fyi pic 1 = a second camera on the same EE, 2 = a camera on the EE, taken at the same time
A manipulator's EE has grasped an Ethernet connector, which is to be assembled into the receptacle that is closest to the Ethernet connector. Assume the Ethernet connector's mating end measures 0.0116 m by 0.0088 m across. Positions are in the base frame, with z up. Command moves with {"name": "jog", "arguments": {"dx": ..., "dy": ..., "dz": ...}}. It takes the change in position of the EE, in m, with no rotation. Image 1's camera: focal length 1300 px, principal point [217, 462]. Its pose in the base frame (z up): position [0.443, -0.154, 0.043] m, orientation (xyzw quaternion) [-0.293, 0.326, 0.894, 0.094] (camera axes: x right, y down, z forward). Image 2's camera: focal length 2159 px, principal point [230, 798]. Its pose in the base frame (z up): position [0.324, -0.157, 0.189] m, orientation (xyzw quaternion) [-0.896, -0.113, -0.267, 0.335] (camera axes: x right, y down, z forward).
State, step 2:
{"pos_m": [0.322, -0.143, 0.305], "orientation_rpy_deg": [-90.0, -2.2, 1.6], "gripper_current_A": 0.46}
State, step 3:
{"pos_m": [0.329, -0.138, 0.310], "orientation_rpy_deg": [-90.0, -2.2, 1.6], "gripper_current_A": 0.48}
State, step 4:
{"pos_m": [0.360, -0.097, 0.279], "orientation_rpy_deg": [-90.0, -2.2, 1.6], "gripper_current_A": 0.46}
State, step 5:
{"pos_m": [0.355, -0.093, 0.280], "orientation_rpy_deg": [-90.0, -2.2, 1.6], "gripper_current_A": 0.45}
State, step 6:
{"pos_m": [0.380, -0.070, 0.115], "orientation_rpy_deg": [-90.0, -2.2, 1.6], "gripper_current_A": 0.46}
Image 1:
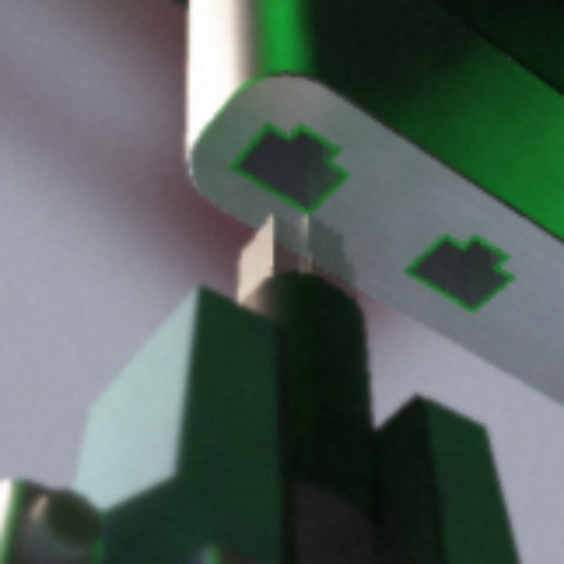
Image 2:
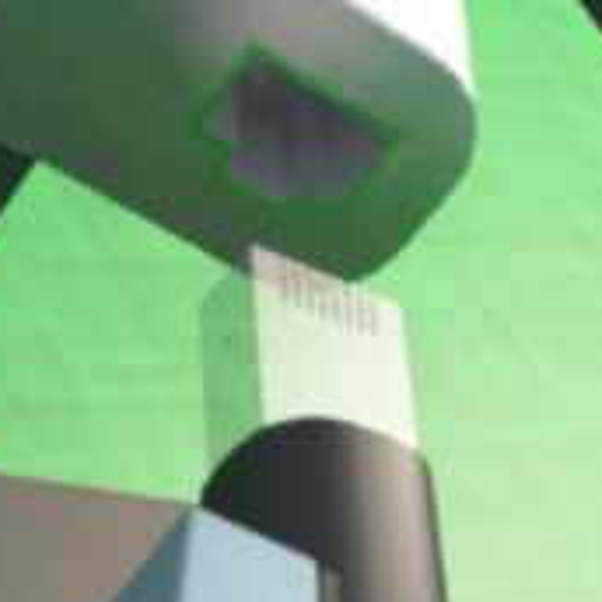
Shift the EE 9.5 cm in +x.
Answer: {"name": "jog", "arguments": {"dx": 0.095, "dy": 0.000, "dz": 0.000}}

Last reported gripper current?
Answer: 0.46 A

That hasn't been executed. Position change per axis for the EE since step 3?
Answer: [0.051, 0.068, -0.195]
